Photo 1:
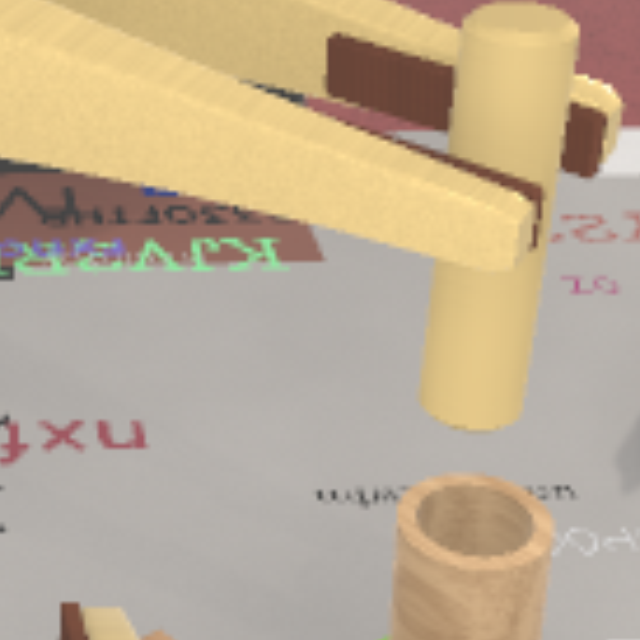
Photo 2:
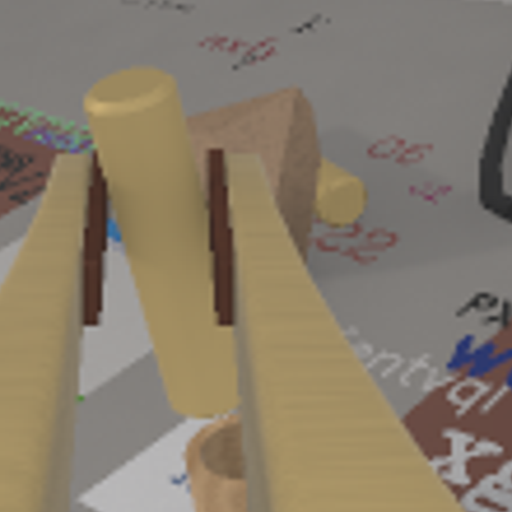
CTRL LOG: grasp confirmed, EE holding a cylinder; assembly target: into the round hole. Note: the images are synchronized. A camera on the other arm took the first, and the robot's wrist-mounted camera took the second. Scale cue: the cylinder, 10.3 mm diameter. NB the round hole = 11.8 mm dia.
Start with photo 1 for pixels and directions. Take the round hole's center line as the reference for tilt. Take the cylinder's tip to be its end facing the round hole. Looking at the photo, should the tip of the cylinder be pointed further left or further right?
It should be pointed further right.

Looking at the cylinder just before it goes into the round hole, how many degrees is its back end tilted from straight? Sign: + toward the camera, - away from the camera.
-4°

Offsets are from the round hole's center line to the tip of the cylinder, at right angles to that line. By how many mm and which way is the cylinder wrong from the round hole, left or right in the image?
1.5 mm left

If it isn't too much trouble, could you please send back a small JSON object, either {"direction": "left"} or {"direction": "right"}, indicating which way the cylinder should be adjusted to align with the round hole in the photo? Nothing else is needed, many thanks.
{"direction": "right"}

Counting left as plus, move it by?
-1.5 mm

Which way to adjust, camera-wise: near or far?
Near.

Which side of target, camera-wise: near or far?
Far.
